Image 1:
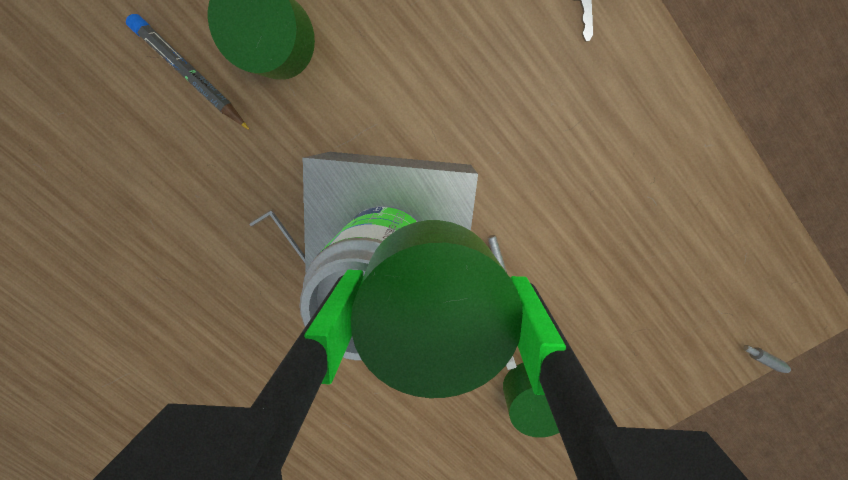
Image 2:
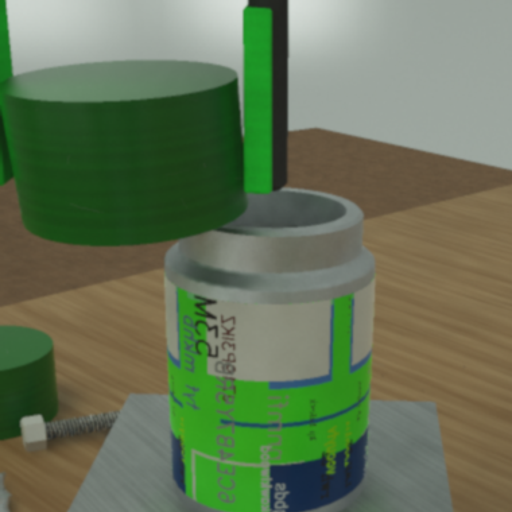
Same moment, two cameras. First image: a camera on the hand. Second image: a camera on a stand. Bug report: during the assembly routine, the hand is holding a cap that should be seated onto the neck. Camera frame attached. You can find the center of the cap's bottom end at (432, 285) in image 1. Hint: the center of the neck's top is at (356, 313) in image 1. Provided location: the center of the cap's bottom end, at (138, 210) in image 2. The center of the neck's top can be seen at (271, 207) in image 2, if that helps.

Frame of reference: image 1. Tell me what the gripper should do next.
Tilt the cap's tail end 3 deg to the left and 4 deg further from the camera, pivoting on its leading end. Move the cap 27.2 mm to the left and 23.0 mm further from the camera. Then guide it straight on.
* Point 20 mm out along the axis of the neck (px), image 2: (272, 132)
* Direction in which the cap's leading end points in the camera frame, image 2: [0.00, 0.91, 0.42]
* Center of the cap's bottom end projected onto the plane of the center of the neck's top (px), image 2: (139, 219)
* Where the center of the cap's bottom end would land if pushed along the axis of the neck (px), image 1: (432, 282)
